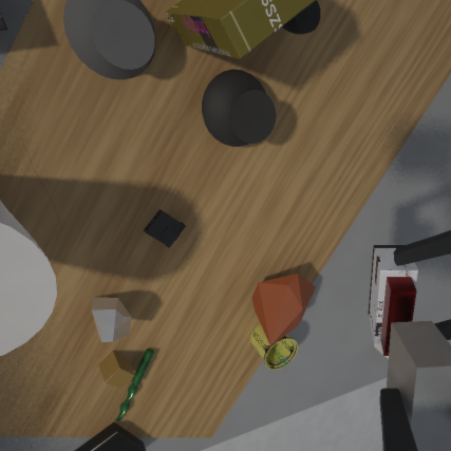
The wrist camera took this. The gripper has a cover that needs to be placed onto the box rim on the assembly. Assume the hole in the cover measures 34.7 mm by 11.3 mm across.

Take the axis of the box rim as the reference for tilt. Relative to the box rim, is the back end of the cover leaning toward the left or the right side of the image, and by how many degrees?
Toward the right side, 8 degrees
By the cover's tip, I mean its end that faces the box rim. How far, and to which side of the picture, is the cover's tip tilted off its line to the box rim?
8° to the left
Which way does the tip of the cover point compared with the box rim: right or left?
Left
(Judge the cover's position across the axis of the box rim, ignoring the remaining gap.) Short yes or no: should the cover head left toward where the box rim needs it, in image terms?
No
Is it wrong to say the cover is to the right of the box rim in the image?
Yes
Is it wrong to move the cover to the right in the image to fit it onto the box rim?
No
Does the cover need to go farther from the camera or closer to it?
Closer to the camera, by 4.5 mm.
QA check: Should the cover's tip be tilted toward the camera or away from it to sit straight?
The tip should be tilted 5° toward the camera.
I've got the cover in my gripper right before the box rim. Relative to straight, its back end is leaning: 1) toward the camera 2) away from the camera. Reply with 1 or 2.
1
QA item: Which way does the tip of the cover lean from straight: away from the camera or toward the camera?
The tip leans 5° away from the camera.
